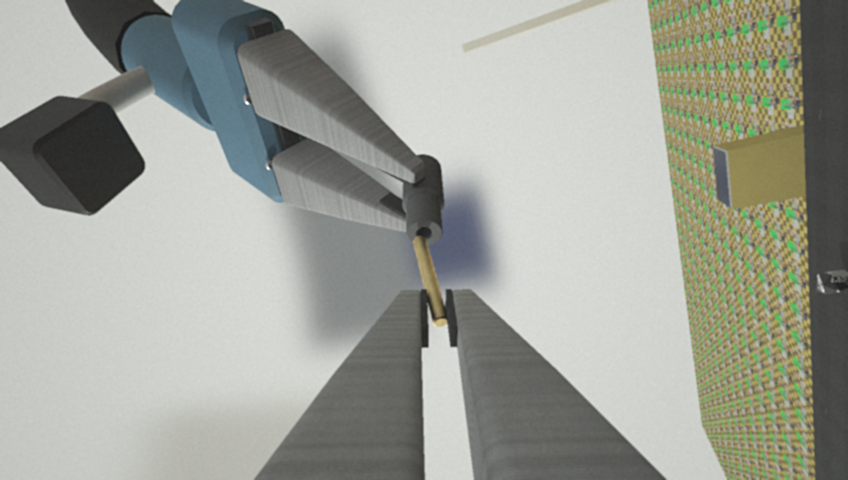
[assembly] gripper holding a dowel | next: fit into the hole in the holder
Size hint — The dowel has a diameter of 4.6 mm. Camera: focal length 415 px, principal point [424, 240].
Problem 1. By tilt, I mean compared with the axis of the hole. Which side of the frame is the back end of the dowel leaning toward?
Right
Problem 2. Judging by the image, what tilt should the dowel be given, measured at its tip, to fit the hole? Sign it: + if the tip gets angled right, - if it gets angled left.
8.9°
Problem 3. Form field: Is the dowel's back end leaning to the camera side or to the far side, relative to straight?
The back end leans 5.4° to the camera side.
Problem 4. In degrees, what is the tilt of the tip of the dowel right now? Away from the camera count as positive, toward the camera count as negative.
+5.4°
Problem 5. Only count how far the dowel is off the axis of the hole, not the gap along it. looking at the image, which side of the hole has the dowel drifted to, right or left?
left
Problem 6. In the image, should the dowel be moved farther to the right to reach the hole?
Yes
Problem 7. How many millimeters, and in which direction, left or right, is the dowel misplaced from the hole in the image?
2 mm, left
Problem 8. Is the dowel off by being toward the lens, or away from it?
Away from the lens, 1 mm.
